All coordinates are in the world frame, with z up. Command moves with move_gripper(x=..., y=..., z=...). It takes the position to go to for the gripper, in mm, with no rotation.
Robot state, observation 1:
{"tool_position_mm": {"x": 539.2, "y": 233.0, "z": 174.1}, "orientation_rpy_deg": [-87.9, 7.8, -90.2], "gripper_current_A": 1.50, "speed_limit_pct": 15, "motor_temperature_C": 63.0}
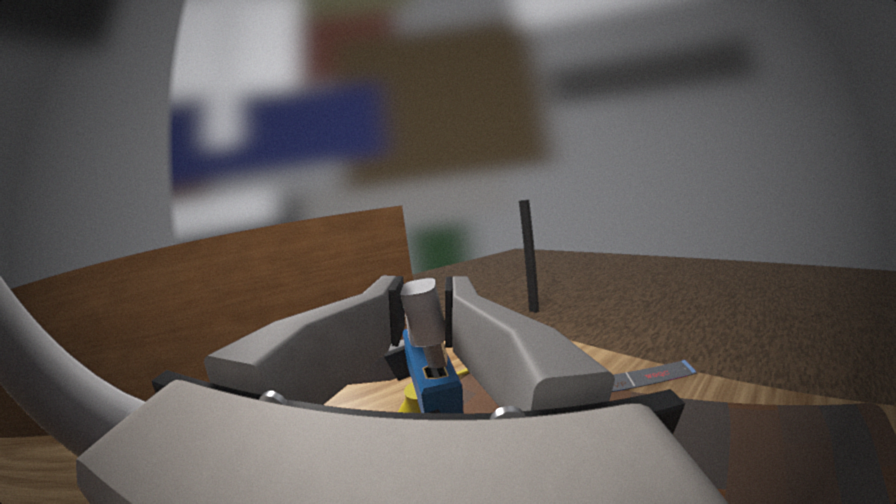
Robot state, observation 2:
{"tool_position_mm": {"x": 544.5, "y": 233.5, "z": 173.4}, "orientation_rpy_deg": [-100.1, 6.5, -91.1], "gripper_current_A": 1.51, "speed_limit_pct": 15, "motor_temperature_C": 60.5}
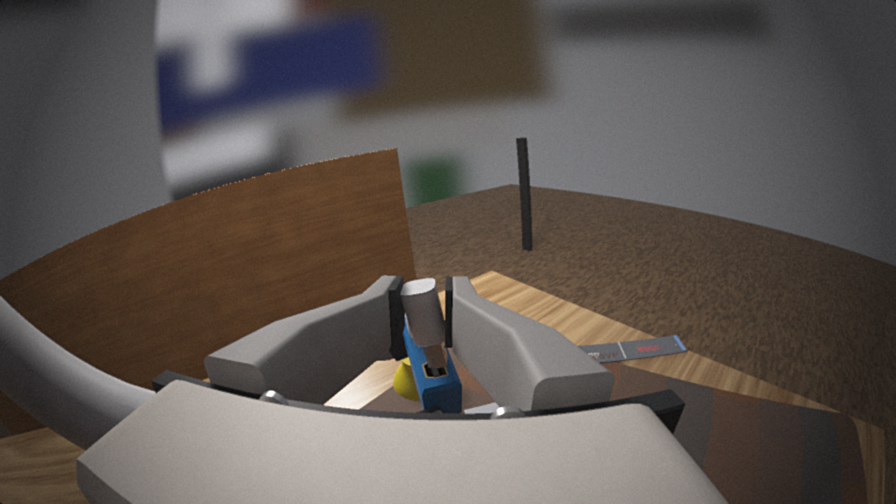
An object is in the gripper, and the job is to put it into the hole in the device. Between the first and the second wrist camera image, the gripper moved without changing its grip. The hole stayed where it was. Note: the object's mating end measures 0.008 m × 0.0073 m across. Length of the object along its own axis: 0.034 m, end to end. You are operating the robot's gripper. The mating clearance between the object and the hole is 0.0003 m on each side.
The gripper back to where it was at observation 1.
move_gripper(x=539.2, y=233.0, z=174.1)
